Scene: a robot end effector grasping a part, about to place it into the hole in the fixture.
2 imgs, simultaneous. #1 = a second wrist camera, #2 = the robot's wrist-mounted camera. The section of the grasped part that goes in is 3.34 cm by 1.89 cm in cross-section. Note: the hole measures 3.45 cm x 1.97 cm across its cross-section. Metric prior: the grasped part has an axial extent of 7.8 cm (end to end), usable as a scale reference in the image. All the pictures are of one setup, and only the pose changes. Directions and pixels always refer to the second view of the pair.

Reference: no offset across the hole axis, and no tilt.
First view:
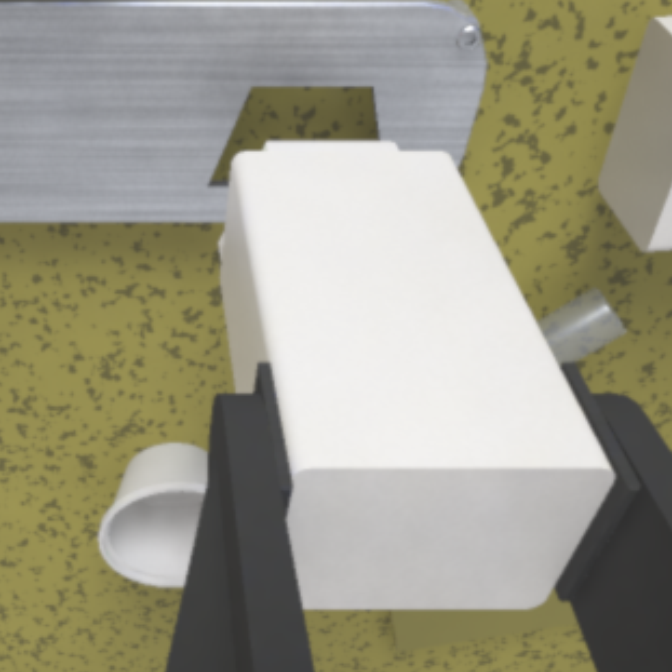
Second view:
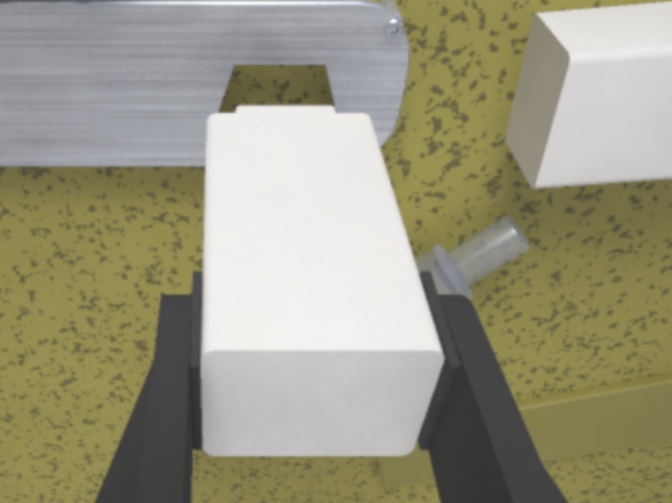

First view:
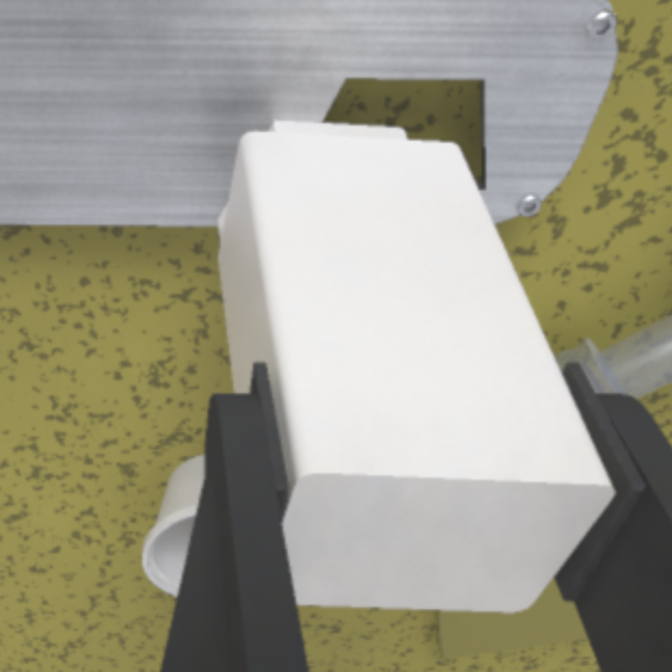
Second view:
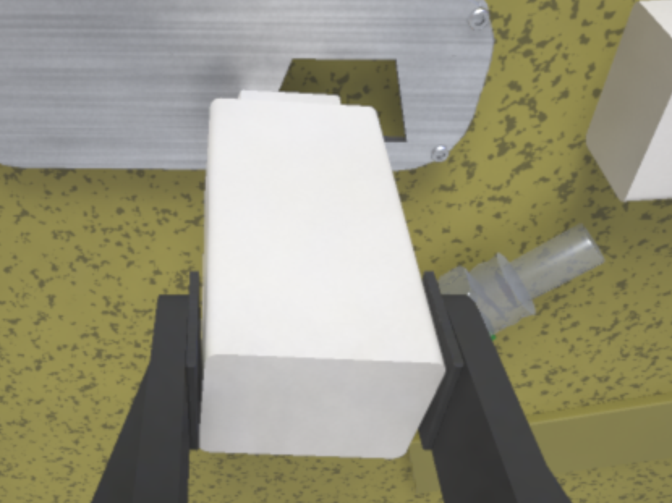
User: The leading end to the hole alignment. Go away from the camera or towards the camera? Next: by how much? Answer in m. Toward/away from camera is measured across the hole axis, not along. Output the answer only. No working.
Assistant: Towards, 0.0038 m
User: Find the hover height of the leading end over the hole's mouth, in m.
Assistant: 0.0001 m

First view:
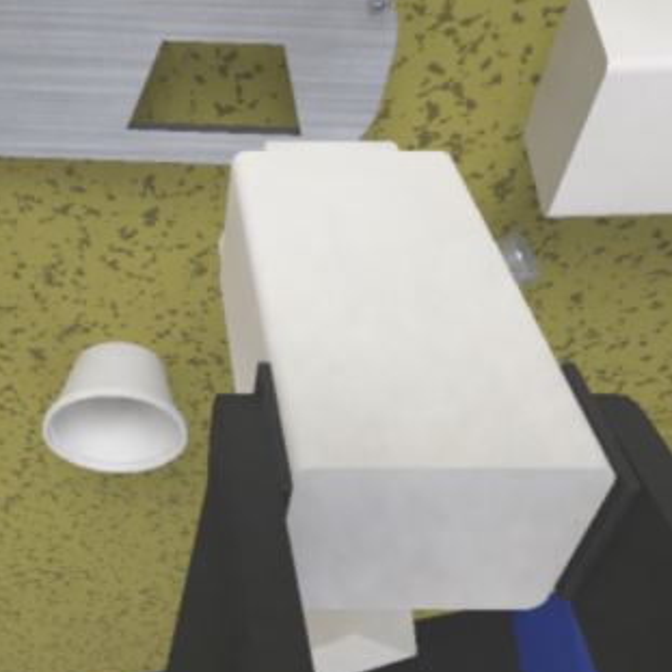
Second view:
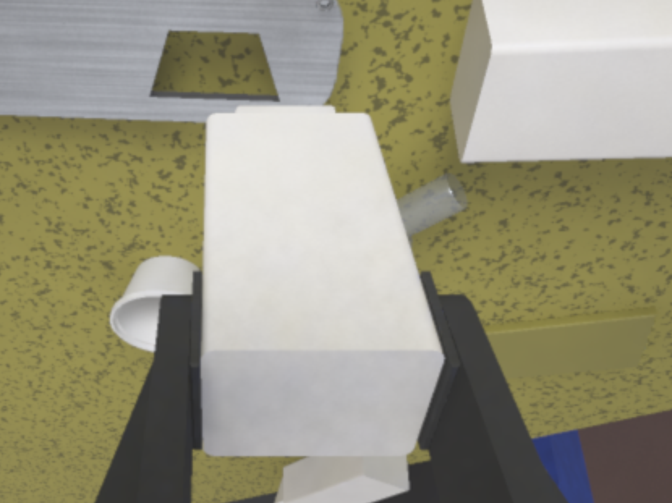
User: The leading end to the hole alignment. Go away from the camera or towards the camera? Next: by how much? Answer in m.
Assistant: Away, 0.0009 m
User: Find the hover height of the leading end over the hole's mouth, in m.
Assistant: 0.0267 m

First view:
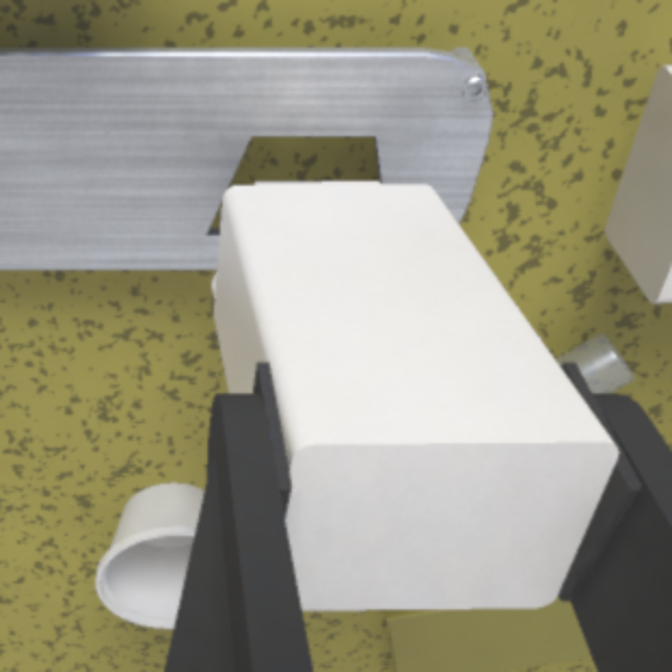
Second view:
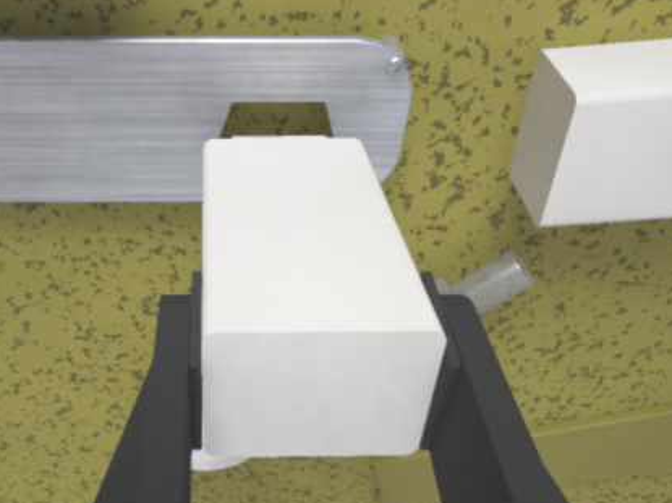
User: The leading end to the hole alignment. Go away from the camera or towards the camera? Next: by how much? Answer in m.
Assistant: Towards, 0.0031 m
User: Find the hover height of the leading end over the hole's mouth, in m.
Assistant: 0.0092 m

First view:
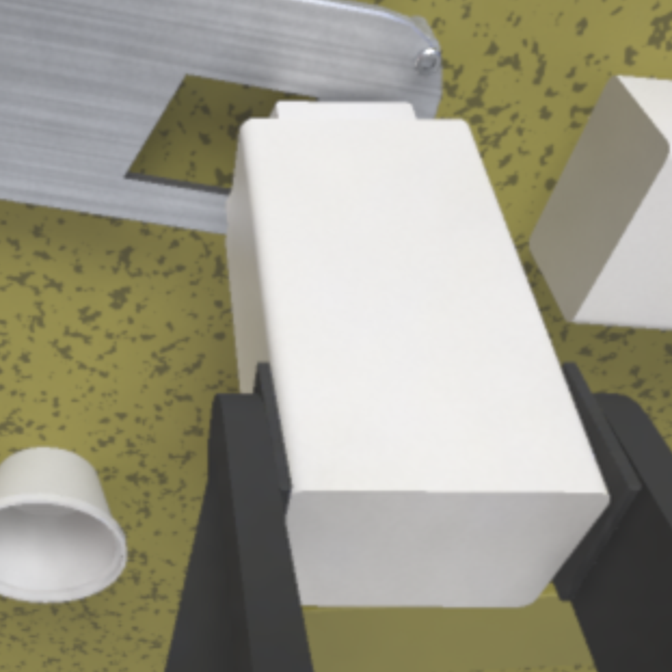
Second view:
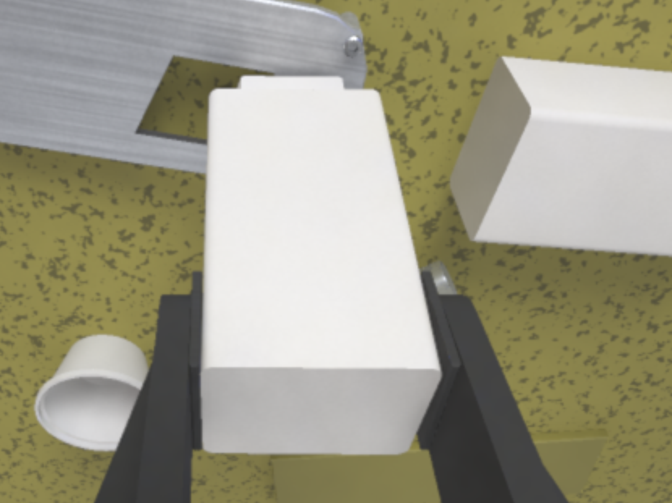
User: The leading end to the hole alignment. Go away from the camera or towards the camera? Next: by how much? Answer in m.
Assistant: Towards, 0.0023 m
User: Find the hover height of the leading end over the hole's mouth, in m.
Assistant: 0.0011 m

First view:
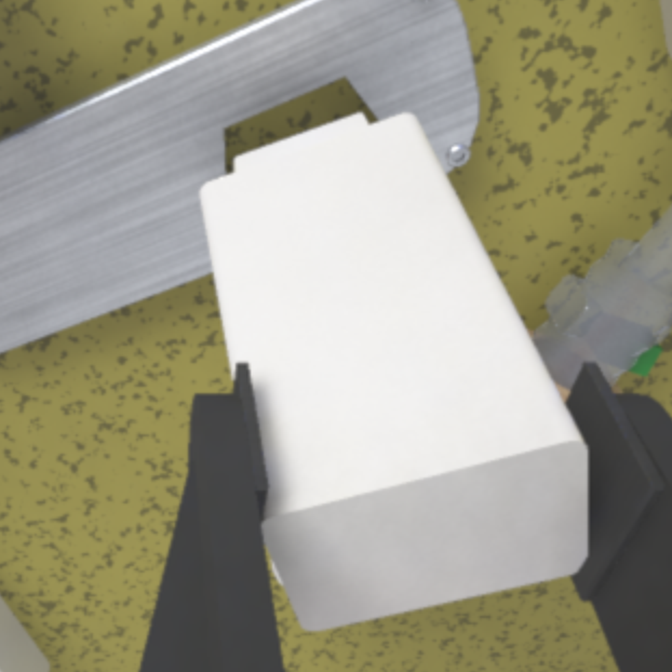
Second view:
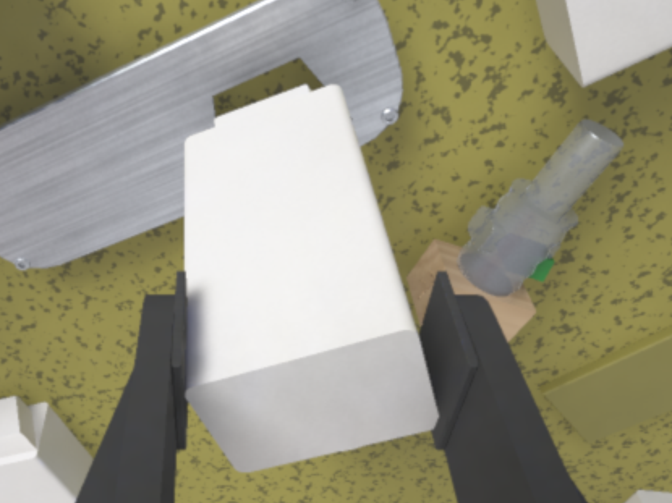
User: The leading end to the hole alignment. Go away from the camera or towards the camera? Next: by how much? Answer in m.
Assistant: Away, 0.0003 m
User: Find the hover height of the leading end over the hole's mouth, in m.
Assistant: 0.0110 m
